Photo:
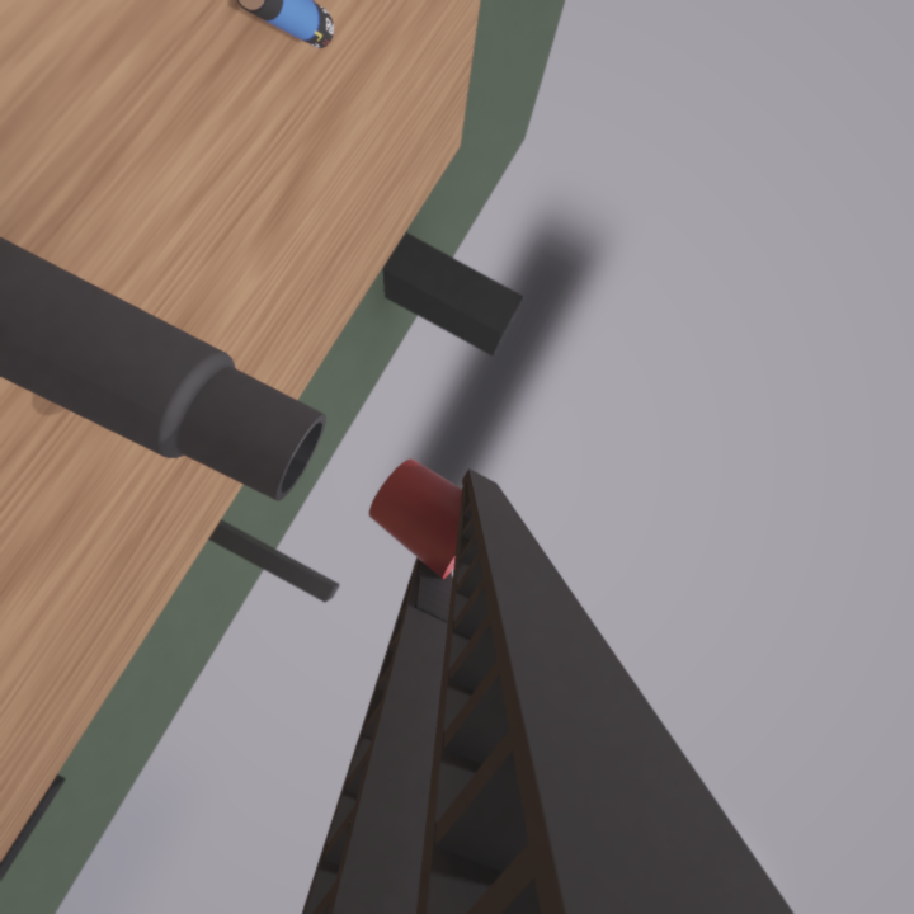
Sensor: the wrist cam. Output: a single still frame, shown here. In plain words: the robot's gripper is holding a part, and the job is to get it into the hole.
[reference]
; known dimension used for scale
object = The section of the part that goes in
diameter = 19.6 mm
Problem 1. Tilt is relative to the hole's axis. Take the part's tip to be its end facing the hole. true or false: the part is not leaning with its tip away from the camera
false
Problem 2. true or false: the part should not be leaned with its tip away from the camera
true
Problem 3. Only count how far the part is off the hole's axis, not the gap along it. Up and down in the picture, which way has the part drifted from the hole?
Up
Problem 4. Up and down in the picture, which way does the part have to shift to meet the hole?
Down
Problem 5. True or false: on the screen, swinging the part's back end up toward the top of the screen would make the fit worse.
False
